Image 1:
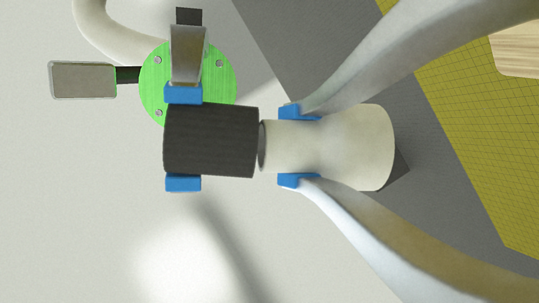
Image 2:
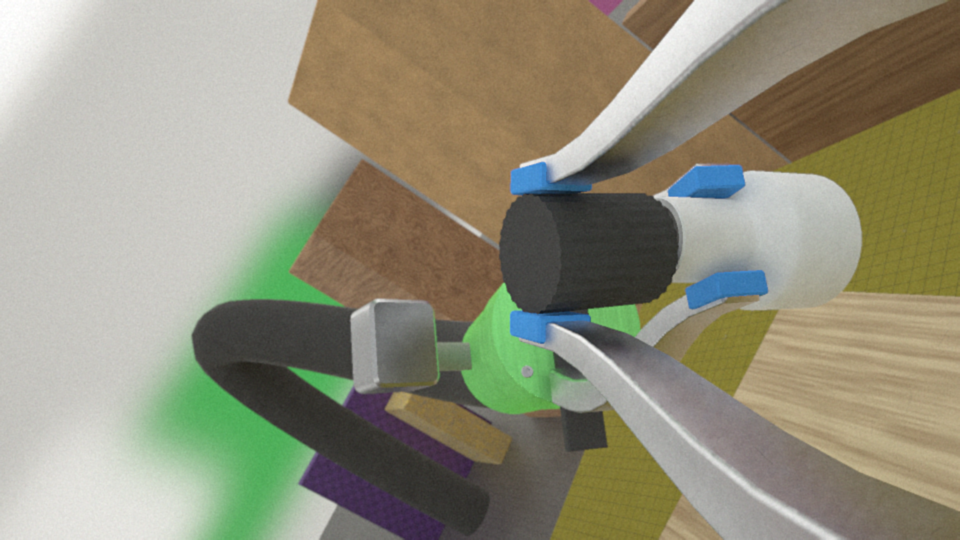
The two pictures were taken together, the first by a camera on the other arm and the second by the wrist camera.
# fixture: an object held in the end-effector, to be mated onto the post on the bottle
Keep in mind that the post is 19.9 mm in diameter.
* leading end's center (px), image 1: (254, 142)
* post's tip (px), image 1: (260, 146)
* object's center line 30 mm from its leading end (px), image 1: (169, 135)
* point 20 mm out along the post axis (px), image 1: (205, 145)
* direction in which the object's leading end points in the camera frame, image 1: [0.99, 0.08, 0.13]
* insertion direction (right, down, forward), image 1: [0.98, 0.01, 0.20]
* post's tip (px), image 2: (656, 239)
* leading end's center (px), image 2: (639, 248)
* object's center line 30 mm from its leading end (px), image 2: (528, 254)
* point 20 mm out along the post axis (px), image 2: (580, 238)
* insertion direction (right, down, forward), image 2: [0.93, -0.01, 0.36]
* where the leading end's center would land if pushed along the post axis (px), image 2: (649, 248)
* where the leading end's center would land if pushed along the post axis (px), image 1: (262, 142)

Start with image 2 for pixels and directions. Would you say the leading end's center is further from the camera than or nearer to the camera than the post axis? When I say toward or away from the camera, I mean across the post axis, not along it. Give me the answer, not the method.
further

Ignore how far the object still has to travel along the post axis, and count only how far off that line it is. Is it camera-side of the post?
No.

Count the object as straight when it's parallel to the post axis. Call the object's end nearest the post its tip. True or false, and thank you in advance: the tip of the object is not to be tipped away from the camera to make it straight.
True

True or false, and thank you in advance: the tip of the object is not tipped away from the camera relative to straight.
False

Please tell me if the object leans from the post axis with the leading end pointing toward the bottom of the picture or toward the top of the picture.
up

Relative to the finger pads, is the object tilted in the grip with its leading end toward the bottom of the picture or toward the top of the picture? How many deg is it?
up, 3°

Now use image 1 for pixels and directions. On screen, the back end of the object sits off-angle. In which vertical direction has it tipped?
Up

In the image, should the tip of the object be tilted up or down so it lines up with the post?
up
